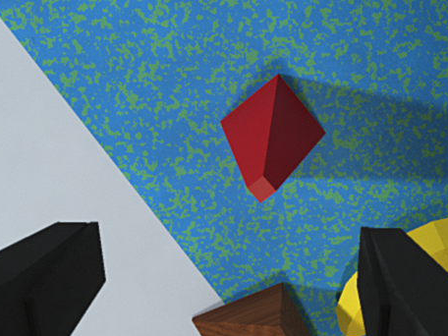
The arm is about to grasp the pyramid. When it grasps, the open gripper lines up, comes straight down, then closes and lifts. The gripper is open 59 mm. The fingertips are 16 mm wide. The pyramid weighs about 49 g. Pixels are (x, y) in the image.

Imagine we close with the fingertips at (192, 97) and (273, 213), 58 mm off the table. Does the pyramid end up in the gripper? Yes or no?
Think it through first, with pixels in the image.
Way in: clear.
The fingers overlap it by 31 mm from their tips.
Width at the pads: 18 mm
Once gripped, the pads press on it about 10° from head-on.
Weight: about 49 g
Center of mass: (270, 141), 6 mm horizontally from the middle of where it's gripped
The pads can hold that.
Answer: Yes
